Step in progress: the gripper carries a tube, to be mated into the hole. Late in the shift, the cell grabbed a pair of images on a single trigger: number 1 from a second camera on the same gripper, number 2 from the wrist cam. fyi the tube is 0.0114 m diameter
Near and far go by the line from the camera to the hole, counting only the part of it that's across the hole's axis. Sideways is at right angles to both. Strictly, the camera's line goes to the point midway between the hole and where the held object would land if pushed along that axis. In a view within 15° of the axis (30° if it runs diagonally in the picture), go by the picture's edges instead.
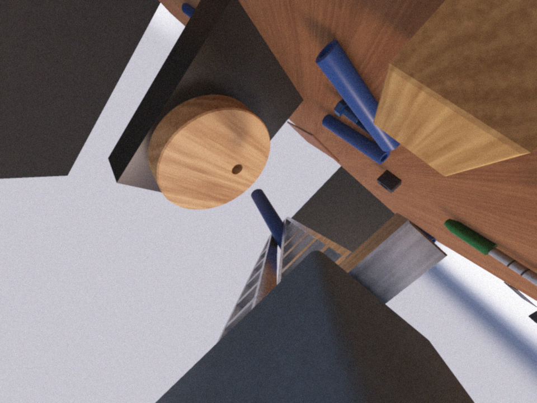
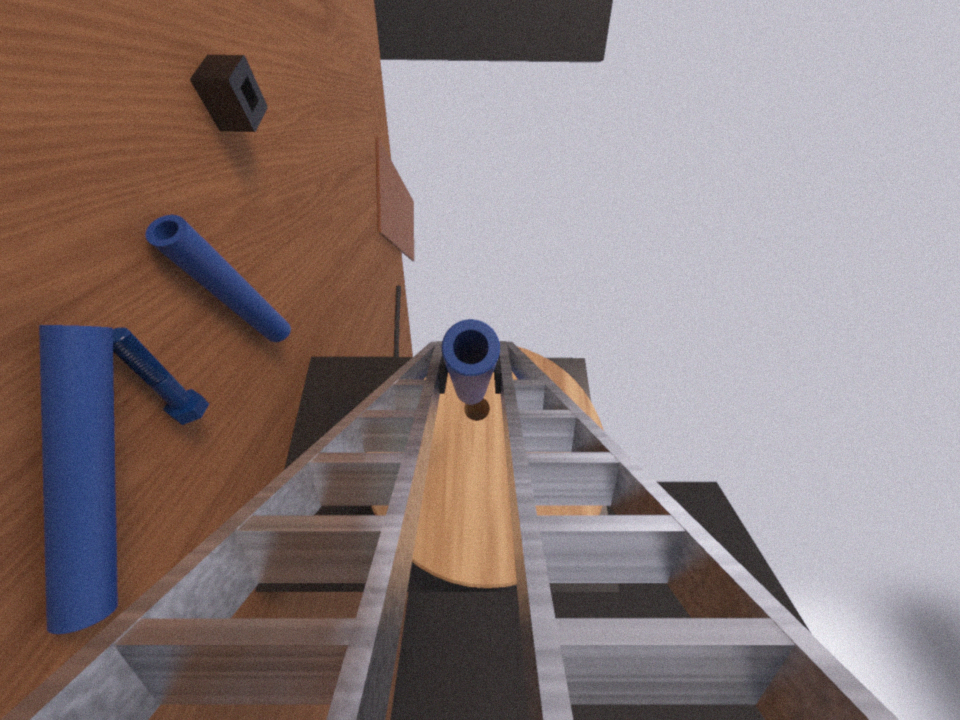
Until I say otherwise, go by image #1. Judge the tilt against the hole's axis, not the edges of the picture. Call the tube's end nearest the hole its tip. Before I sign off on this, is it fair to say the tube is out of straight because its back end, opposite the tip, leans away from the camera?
No
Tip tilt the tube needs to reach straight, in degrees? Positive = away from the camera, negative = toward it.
-15°
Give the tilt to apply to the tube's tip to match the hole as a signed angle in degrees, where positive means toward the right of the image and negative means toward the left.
-6°
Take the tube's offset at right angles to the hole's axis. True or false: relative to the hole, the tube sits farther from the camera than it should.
False
